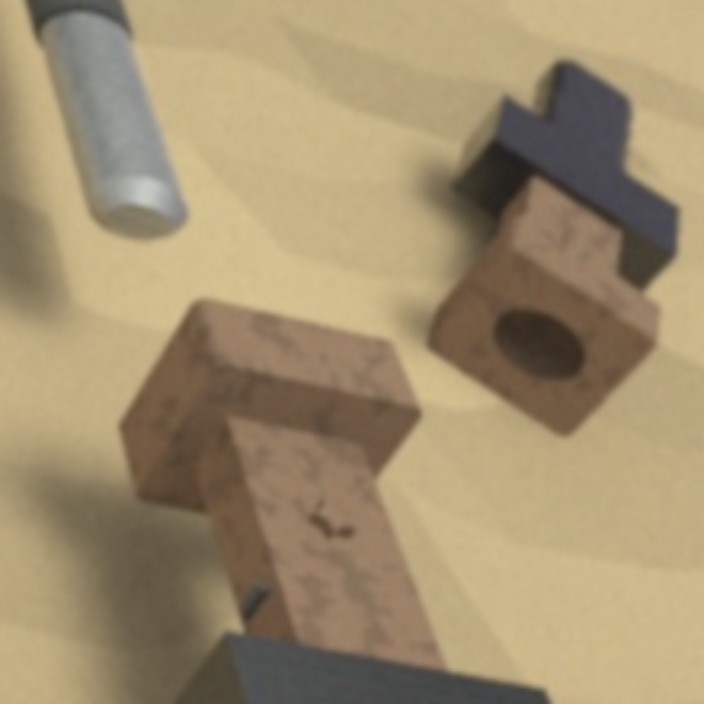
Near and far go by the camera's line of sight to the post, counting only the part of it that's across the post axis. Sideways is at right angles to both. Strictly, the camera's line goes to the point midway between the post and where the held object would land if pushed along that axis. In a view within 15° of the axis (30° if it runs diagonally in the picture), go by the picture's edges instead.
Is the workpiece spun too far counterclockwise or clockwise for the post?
Counterclockwise
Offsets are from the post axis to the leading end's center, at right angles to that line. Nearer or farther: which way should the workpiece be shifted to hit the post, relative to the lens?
Nearer
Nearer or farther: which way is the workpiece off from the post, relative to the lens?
Farther
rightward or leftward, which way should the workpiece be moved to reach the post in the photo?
leftward
